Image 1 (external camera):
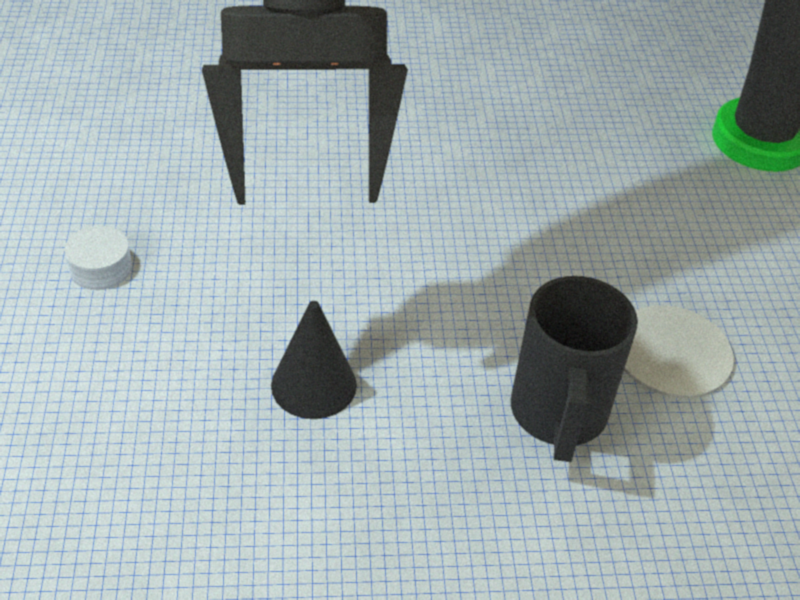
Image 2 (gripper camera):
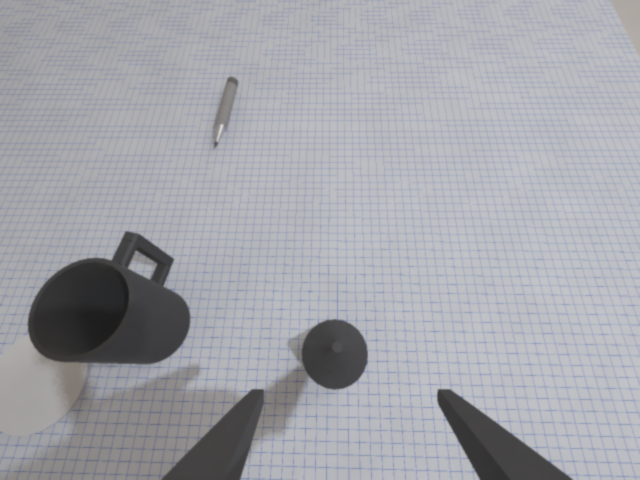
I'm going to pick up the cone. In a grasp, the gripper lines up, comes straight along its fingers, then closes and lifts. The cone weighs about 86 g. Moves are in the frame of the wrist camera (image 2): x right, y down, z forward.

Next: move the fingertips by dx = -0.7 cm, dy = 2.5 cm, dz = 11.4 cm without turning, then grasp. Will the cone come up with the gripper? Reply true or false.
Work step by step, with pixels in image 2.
Open fingertips: [280, 357] and [376, 357]
Their height above the table: 3.8 cm
Way in: clear.
The fingers overlap it by 2.2 cm from their tips.
Width at the pads: 3.5 cm
Once gripped, the pads press on it about 20° from head-on.
Weight: about 86 g
Center of mass: [335, 351]
The pads can hold that.
Answer: true
